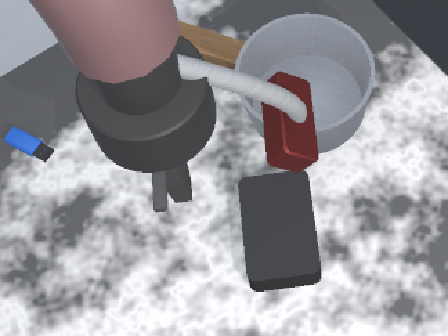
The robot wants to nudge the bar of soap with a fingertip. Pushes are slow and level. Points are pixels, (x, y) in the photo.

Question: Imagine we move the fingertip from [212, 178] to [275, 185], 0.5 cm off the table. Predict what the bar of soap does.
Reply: It slides, and turns clockwise by about 30° (seen from above).
